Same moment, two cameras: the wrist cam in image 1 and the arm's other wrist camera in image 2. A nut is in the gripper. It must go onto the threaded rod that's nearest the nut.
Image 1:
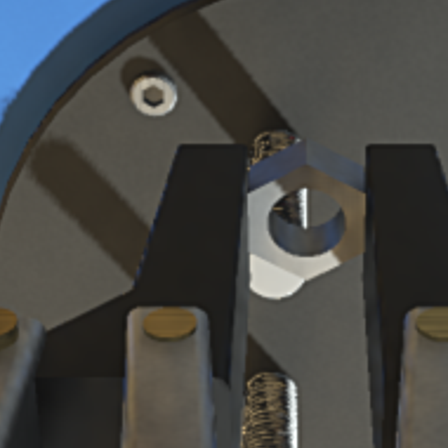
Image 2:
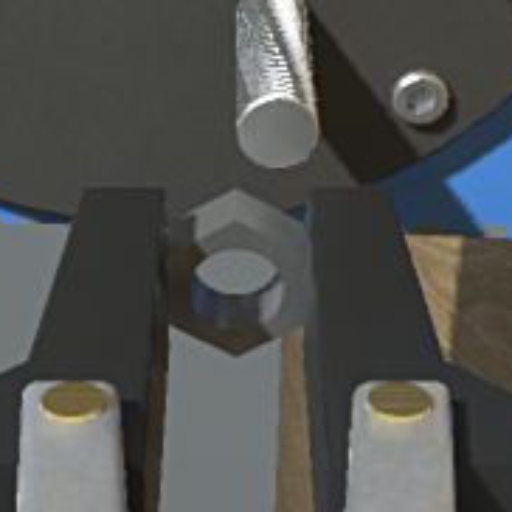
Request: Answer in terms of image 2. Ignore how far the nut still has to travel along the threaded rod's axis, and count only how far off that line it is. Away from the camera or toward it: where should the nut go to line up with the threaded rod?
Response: Toward it
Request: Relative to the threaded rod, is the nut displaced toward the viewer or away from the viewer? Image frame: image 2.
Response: Away from the viewer
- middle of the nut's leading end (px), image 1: [306, 194]
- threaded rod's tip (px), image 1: [273, 272]
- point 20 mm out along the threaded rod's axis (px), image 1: [270, 369]
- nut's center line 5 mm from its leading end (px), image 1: [306, 215]
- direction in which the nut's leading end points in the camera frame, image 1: [0.00, -0.49, 0.87]
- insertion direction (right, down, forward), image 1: [0.00, -0.49, 0.87]
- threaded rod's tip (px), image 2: [278, 133]
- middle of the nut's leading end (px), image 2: [236, 255]
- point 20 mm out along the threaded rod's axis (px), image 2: [283, 233]
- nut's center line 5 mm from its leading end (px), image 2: [236, 281]
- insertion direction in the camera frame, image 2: [0.00, -0.49, 0.87]
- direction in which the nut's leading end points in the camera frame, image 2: [0.00, -0.49, 0.87]
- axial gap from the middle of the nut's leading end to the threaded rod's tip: 2 mm
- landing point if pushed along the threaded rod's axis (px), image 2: [236, 244]
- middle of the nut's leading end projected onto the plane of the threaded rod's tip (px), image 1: [306, 184]
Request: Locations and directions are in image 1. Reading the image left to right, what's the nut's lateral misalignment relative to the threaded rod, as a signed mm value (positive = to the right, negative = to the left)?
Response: +4 mm
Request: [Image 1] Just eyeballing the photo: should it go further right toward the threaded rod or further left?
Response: It should go further left.
